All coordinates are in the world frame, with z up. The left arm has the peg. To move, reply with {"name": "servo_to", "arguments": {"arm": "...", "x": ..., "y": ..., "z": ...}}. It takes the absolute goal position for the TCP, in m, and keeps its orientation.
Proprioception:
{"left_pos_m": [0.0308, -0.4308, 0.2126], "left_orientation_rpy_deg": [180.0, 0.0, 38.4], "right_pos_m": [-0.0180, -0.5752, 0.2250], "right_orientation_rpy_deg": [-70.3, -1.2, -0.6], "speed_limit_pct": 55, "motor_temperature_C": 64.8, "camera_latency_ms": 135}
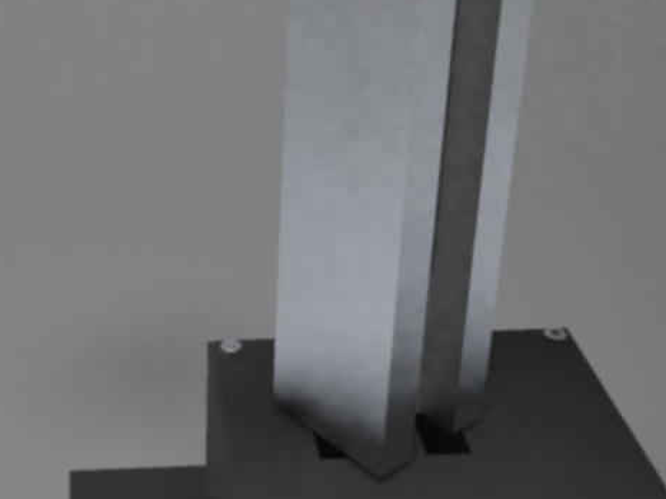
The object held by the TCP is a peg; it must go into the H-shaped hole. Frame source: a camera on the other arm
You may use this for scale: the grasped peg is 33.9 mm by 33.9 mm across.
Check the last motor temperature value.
64.8 C
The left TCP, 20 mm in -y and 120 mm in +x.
{"name": "servo_to", "arguments": {"arm": "left", "x": 0.1508, "y": -0.4508, "z": 0.2126}}
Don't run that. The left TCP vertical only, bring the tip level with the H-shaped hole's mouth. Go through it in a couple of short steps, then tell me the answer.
Now at [0.0308, -0.4308, 0.2126]
Move by [0.0000, 0.0000, -0.0015]
x: 0.0308 + 0.0000 = 0.0308
y: -0.4308 + 0.0000 = -0.4308
z: 0.2126 - 0.0015 = 0.2111
Answer: {"name": "servo_to", "arguments": {"arm": "left", "x": 0.0308, "y": -0.4308, "z": 0.2111}}
